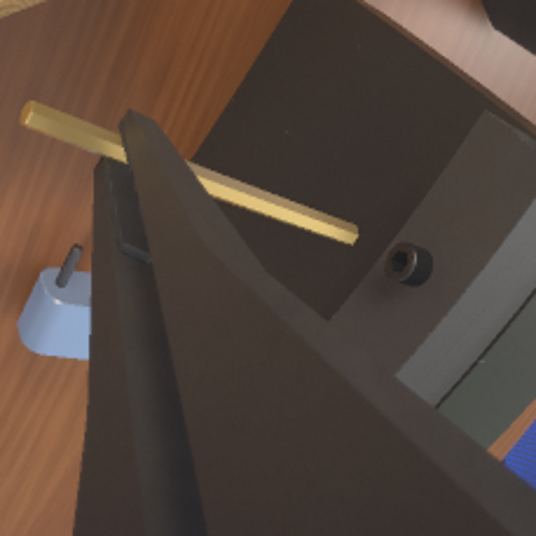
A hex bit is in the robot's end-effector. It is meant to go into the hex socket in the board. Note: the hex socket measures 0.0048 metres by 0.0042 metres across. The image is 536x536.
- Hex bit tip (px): (351,235)
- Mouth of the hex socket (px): (399,261)
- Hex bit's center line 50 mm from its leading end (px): (152,161)
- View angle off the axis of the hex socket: 40°
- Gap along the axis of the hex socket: 1.0 cm
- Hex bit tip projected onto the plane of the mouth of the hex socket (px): (383,246)
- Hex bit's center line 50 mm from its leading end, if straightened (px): (152,161)

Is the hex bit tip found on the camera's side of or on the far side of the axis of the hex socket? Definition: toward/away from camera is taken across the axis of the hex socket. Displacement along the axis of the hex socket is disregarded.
Far side

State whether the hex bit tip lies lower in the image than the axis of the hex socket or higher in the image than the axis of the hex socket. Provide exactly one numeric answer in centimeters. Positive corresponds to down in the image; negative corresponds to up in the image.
-0.2

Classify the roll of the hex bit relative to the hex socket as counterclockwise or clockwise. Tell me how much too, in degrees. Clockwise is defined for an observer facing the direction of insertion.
Hard to tell from this view: probably between 7° clockwise and 27° counterclockwise. I'd look again from closer, or from another side.

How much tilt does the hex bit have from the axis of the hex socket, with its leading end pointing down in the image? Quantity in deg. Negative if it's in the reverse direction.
0
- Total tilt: 0°
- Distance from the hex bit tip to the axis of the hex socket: 0.6 cm
